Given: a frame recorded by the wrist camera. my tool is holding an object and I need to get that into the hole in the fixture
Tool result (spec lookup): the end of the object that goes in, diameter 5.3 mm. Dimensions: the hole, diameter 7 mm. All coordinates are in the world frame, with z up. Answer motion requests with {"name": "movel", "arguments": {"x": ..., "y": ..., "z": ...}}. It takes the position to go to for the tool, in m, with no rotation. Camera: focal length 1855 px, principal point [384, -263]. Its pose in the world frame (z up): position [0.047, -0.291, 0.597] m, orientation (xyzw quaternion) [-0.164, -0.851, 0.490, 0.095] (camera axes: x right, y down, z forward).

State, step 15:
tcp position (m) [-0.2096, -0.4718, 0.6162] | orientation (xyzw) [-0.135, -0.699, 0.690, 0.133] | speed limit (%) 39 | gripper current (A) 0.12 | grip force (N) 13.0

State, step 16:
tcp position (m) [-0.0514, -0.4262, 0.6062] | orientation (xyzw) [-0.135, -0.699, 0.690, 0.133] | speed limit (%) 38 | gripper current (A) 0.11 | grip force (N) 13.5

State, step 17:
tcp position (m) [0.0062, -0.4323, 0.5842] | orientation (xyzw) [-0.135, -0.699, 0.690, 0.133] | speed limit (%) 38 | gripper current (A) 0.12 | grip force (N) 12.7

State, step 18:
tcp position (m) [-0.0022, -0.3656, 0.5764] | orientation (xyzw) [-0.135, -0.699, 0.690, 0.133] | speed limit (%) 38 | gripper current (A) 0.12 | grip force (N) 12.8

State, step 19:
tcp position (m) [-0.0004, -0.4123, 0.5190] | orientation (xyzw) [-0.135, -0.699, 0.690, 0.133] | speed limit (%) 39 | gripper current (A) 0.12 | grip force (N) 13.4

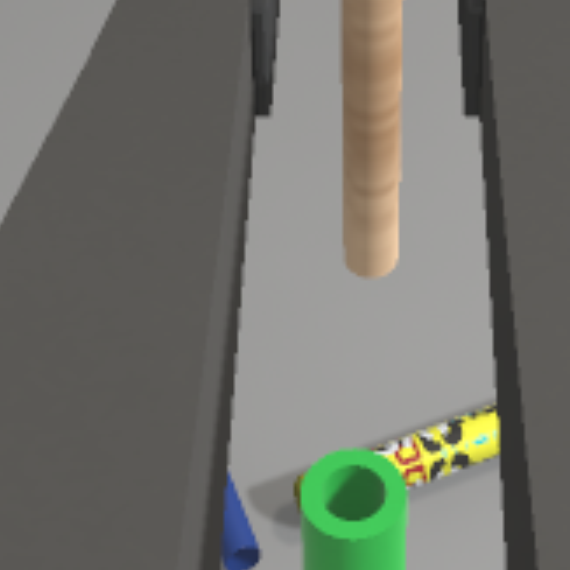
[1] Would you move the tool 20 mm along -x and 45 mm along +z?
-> {"name": "movel", "arguments": {"x": -0.0204, "y": -0.4123, "z": 0.5640}}
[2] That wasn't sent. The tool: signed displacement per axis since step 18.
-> [0.0018, -0.0467, -0.0574]
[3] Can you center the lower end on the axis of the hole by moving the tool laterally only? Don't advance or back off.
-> {"name": "movel", "arguments": {"x": 0.0019, "y": -0.4118, "z": 0.5190}}
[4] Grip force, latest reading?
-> 13.4 N
